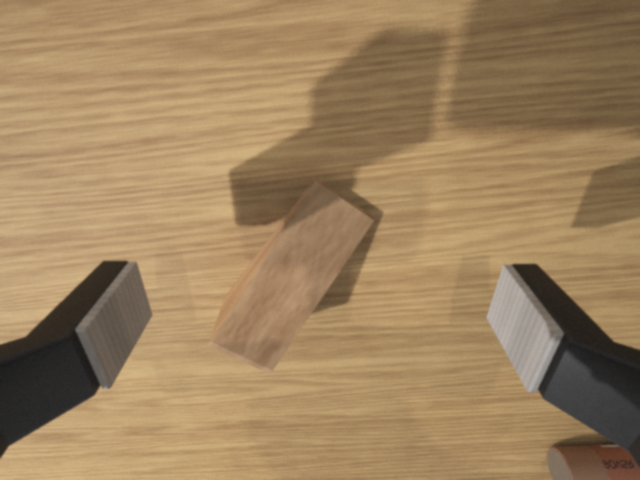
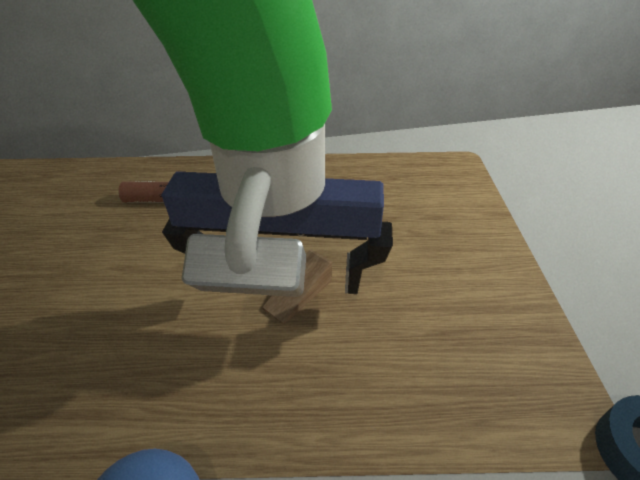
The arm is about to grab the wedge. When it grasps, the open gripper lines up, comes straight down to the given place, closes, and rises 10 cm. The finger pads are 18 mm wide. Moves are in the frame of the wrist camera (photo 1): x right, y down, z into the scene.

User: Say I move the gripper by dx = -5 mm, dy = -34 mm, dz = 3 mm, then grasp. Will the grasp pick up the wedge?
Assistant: No

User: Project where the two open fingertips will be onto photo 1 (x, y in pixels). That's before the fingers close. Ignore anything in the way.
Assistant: (134, 166) and (472, 169)

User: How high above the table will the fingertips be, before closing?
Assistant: 8 mm
